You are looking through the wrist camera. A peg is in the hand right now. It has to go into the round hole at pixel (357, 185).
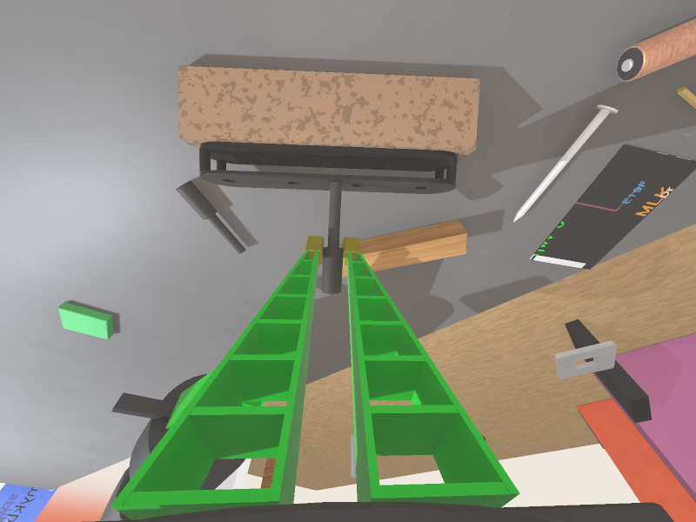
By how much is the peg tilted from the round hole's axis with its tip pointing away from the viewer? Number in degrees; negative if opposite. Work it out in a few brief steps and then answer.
If it were straight, the peg would be seen about 76° from end-on
It's seen about 76° from end-on
Its back end leans 76 - 76 = 0°
Answer: 0

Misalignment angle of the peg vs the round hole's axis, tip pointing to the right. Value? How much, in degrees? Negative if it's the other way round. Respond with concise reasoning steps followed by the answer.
Tip at [336, 183]
50 mm back along its center line: [331, 279]
If it were straight, that would be at [333, 279]
The difference has a component of 1.3 px to the left
At about 1.89 px/mm, that's 1.3 / 1.89 = 0.7 mm
Its back end leans asin(0.7 / 50) = 1° that way, so its tip points to the right
Answer: 1
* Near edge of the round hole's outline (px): [357, 184]
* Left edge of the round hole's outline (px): [351, 185]
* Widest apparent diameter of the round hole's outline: 12 px
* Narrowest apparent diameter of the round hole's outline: 3 px
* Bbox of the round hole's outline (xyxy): [351, 184, 363, 186]
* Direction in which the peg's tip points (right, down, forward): [0.05, -1.00, -0.05]
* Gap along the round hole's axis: 1.3 mm
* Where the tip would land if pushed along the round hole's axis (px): [336, 180]
